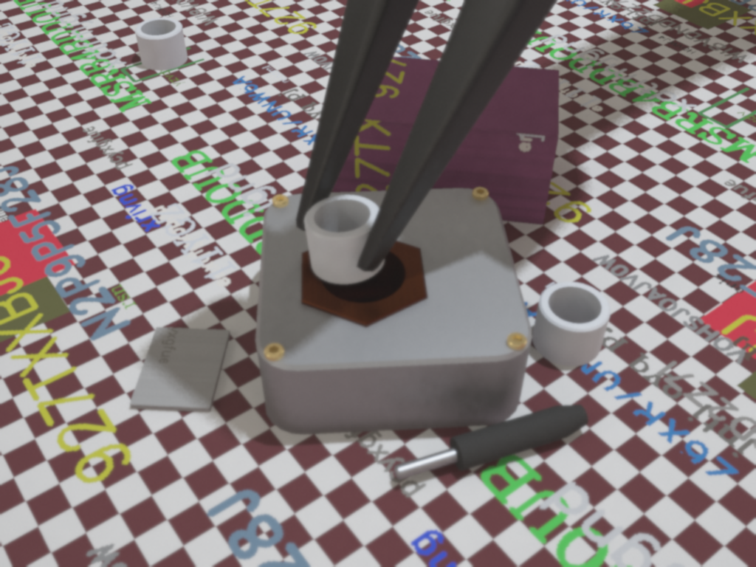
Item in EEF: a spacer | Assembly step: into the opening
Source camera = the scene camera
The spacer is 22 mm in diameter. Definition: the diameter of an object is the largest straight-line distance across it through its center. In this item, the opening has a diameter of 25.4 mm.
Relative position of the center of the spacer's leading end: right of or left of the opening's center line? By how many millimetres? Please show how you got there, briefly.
Lower end at (348, 260), opening at (362, 272)
Gap along the axis ≈ 1.2 mm
Pushed straight in, it lands at (348, 263)
Its miss has a component of 14.5 px left
Scale that way ≈ 3.36 px/mm
Offset = 14.5 / 3.36 = 4.3 mm
Final answer: left, 4.3 mm
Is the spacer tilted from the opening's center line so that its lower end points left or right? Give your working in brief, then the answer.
Lower end at (348, 260)
10 mm back along its center line: (344, 233)
If it were straight, that would be at (347, 234)
The difference has a component of 2.6 px left
At about 3.44 px/mm, that's 2.6 / 3.44 = 0.8 mm
Its upper end leans asin(0.8 / 10) = 5° that way, so its lower end points right
Final answer: right
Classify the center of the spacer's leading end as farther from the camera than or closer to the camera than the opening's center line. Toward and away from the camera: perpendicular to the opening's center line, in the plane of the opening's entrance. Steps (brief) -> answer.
Lower end at (348, 260), opening at (362, 272)
Gap along the axis ≈ 1.2 mm
Pushed straight in, it lands at (348, 263)
Its miss has a component of 10.0 px farther from the camera
Scale that way ≈ 2.26 px/mm
Offset = 10.0 / 2.26 = 4.4 mm
Final answer: farther
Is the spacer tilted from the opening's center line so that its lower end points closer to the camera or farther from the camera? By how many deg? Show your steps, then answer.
If it were straight, the spacer would be seen about 48° from end-on
It's seen about 52° from end-on
Its upper end leans 52 - 48 = 4° farther from the camera, so its lower end points closer to the camera
Final answer: closer, 4 degrees
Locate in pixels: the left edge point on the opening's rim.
(320, 273)
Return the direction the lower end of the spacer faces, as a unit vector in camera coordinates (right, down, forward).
[0.07, 0.76, 0.65]
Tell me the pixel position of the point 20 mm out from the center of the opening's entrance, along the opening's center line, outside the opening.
(362, 220)
